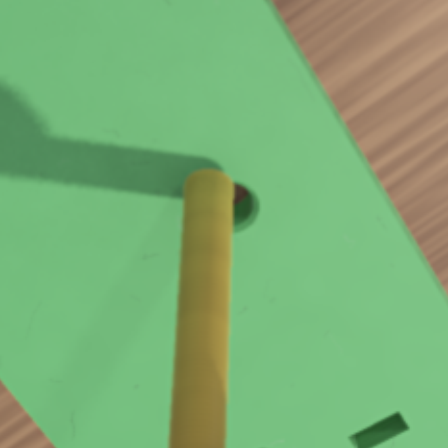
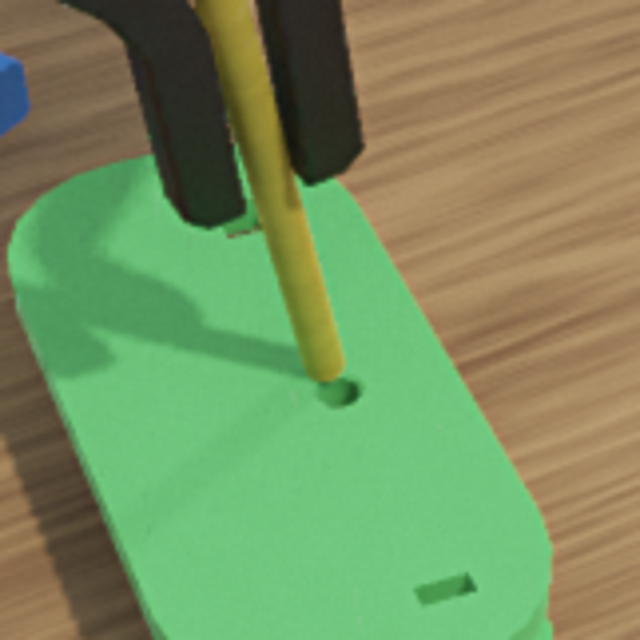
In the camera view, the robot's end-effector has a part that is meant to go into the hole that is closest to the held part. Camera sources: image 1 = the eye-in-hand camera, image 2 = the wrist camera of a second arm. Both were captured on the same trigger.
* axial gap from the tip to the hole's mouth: 0.7 mm
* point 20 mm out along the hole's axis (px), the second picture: [331, 221]
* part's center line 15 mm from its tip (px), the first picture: [202, 324]
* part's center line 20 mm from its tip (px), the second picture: [287, 237]
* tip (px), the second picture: [324, 364]
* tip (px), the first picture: [208, 186]
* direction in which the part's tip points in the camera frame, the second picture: [0.12, 0.39, 0.91]
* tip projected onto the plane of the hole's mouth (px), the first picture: [208, 182]
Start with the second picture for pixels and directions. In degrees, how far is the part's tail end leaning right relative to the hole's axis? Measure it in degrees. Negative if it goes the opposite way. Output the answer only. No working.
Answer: -8
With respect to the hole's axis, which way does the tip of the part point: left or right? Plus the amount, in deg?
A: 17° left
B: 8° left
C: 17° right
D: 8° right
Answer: D
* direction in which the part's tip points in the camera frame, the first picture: [-0.05, -0.67, 0.74]
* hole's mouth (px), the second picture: [337, 389]
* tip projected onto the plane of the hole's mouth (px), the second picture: [324, 370]
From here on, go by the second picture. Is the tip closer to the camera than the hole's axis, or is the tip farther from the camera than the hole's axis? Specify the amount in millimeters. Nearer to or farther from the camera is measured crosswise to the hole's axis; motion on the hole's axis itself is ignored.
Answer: 2.9 mm farther
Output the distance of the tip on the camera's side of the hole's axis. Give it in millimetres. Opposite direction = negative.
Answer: -2.9
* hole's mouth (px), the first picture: [228, 207]
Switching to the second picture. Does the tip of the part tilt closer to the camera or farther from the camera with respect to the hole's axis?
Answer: farther
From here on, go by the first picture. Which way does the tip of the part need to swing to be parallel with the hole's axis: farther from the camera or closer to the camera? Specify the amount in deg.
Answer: 15° farther
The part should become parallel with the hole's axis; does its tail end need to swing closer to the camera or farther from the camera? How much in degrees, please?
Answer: 15° closer
